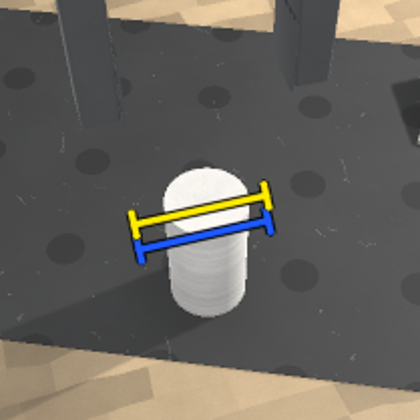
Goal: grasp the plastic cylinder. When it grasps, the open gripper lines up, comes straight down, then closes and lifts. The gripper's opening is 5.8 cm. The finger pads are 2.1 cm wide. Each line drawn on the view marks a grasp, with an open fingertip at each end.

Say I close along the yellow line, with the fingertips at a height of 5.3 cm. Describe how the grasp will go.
It's held firmly, and lifts cleanly.
